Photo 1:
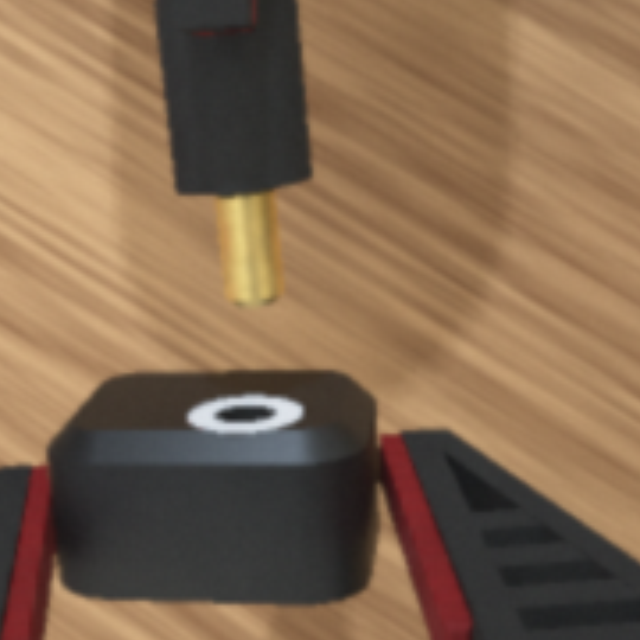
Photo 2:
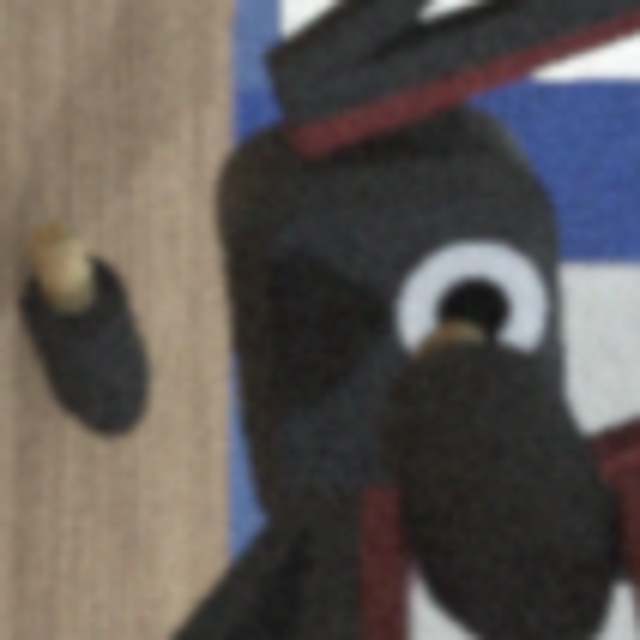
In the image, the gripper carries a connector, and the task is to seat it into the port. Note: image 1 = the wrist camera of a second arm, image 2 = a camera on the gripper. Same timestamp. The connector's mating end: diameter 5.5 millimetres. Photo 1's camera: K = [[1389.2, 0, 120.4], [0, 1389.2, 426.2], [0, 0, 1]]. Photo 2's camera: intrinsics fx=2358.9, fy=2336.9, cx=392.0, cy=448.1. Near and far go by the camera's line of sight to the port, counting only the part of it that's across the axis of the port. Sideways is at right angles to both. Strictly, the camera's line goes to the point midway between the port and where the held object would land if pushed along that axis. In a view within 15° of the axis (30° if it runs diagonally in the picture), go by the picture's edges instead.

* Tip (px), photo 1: [255, 302]
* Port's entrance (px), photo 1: [245, 414]
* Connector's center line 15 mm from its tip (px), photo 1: [239, 139]
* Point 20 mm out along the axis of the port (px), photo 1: [233, 198]
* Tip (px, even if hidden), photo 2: [448, 354]
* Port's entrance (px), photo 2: [473, 312]
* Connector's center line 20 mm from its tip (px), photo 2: [498, 490]
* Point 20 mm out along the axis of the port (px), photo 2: [522, 420]
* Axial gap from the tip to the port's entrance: 10 mm
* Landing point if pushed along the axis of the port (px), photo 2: [427, 304]
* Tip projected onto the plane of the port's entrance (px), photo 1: [261, 403]

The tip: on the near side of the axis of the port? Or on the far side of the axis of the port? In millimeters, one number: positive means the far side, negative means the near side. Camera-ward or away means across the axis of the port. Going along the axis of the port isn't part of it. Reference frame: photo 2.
-2

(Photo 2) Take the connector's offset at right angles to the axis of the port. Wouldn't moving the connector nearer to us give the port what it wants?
No

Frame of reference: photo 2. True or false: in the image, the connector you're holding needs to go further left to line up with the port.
False

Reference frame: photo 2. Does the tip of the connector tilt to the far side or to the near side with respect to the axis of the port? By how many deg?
3° to the near side

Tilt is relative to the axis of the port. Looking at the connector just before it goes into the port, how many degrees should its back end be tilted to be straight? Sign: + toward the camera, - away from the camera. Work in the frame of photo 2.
+3°

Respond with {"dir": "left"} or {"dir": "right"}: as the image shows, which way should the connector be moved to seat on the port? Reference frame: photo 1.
{"dir": "left"}
